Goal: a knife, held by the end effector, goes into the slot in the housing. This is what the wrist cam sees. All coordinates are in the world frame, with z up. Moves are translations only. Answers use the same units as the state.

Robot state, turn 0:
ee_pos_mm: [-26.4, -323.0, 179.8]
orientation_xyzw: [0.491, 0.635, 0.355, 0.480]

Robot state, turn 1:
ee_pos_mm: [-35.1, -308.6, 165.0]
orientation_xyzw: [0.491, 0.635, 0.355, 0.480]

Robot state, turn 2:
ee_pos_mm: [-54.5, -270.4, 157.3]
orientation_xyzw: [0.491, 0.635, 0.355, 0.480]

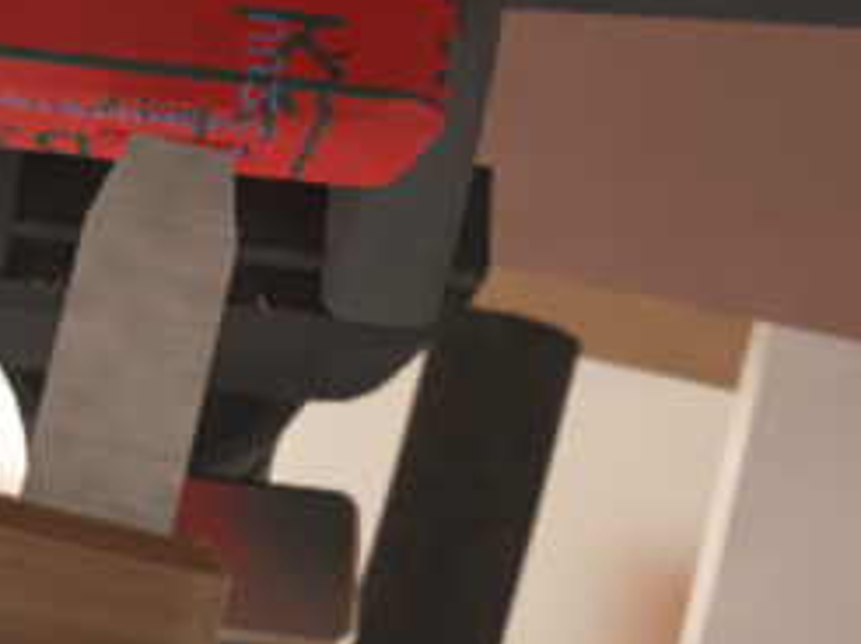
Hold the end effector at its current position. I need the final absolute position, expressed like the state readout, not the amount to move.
[-54.5, -270.4, 157.3]
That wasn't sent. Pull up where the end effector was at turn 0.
[-26.4, -323.0, 179.8]
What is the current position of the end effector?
[-54.5, -270.4, 157.3]
